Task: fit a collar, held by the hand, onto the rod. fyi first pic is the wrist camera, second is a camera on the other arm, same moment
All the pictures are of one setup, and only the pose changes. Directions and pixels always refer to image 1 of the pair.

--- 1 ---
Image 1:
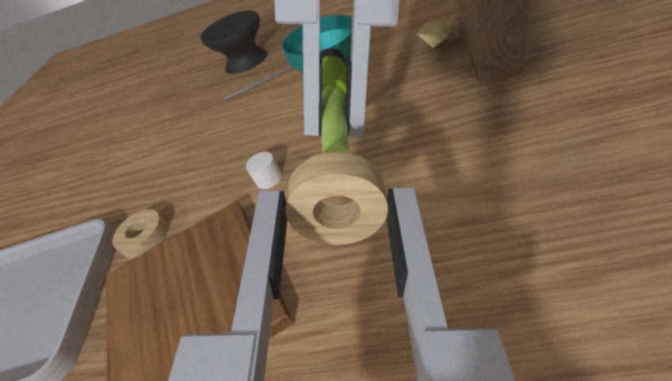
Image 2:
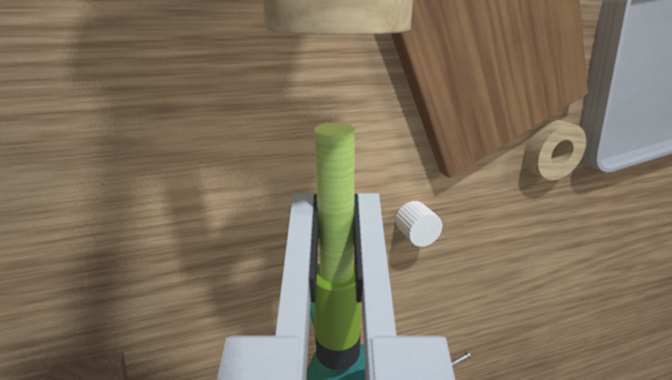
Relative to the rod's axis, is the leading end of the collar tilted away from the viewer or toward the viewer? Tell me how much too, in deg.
0°
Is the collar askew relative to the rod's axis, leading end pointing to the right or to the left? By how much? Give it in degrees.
Right, 1°
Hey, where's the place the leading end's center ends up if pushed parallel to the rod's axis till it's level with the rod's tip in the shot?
[333, 145]
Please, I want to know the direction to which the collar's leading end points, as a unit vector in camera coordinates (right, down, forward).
[-0.01, -0.69, 0.73]

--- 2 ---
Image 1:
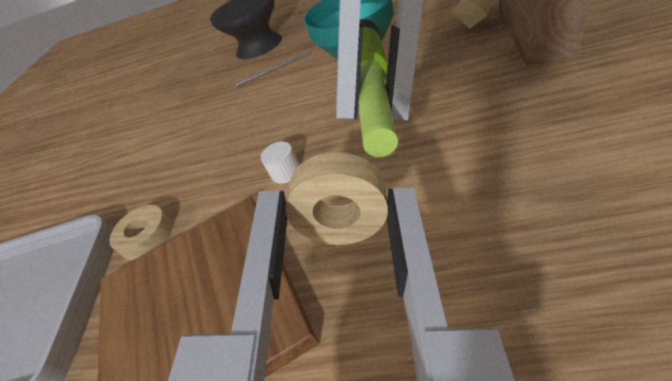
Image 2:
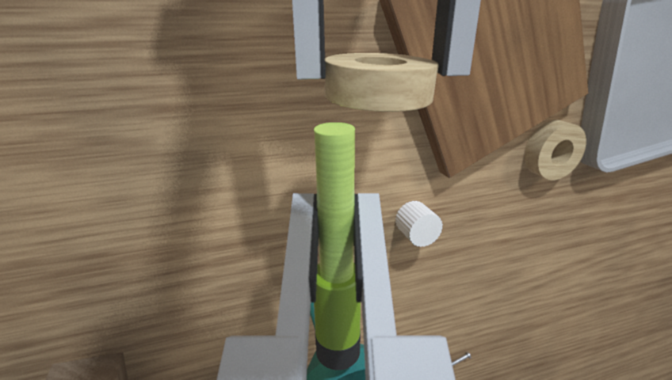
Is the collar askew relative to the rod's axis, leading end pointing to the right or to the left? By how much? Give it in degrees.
Right, 2°
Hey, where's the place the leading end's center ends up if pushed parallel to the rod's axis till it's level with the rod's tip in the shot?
[337, 181]
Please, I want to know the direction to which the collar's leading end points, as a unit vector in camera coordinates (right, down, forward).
[0.02, -0.69, 0.73]
